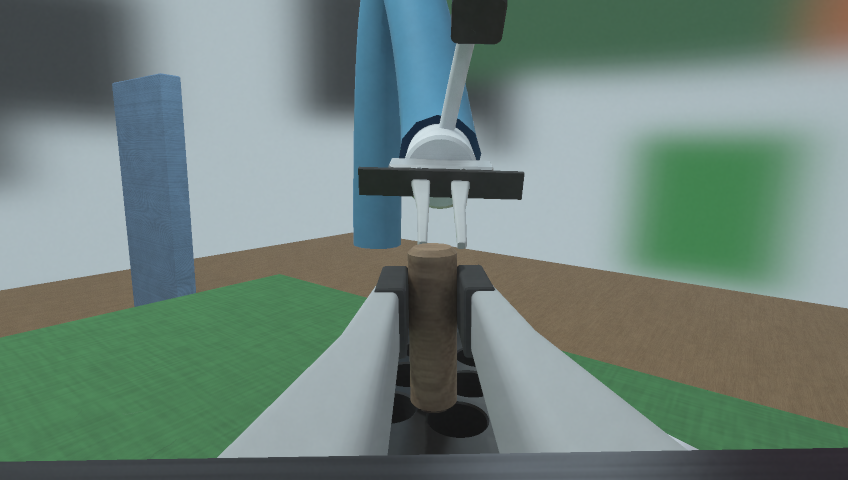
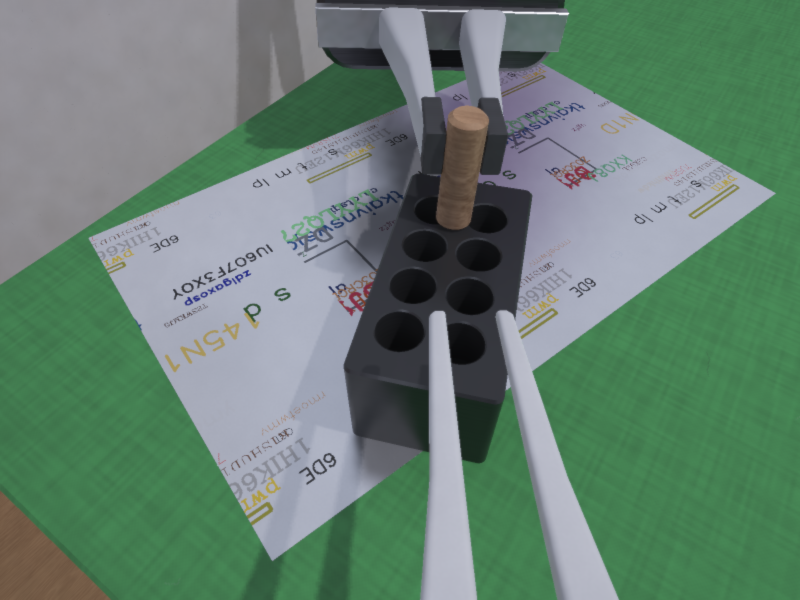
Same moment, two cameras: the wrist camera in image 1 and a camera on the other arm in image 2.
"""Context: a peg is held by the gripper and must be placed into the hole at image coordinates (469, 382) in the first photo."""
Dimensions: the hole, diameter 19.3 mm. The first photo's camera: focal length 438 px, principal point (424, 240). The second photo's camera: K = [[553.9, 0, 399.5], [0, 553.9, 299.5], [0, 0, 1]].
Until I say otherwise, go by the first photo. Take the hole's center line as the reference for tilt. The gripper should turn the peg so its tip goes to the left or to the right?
So the tip goes to the left.

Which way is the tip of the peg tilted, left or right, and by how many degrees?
Right, 2.0 degrees

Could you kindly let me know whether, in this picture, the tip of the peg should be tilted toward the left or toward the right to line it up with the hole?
The tip should be tilted toward the left.

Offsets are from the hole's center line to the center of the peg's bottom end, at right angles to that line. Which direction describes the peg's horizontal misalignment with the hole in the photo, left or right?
Left

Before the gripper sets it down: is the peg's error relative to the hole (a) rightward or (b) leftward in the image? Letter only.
b

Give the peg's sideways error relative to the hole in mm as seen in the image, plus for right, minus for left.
-12.5 mm

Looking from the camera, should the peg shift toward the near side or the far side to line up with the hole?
Far side

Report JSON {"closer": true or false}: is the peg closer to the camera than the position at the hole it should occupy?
{"closer": true}
